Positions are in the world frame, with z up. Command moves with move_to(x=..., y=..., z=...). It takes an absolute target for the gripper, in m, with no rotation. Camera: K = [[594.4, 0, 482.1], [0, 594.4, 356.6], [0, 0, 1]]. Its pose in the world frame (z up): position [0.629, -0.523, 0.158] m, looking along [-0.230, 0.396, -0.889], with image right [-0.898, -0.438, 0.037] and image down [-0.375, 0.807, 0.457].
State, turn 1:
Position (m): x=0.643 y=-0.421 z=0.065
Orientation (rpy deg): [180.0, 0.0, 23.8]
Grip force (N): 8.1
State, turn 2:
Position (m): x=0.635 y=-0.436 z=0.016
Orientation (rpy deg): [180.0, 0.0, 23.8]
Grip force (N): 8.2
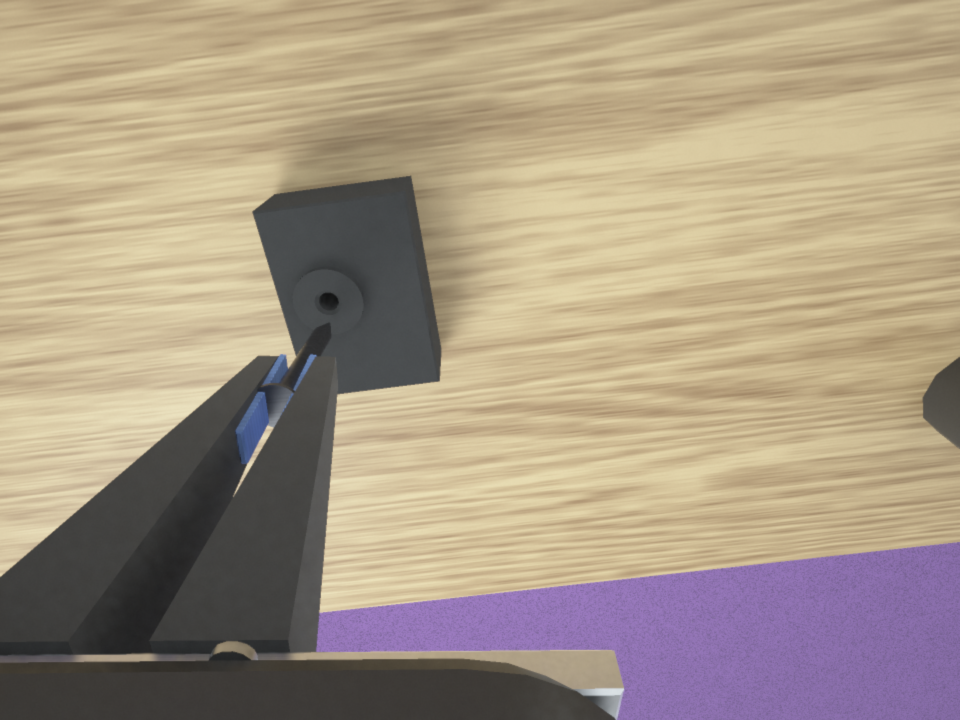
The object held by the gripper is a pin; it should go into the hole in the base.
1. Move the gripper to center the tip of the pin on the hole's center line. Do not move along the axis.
move_to(x=0.638, y=-0.442, z=0.016)

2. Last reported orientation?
[180.0, 0.0, 23.8]

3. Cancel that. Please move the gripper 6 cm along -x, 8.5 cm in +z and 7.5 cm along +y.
move_to(x=0.575, y=-0.361, z=0.101)

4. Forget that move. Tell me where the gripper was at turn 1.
x=0.643 y=-0.421 z=0.065
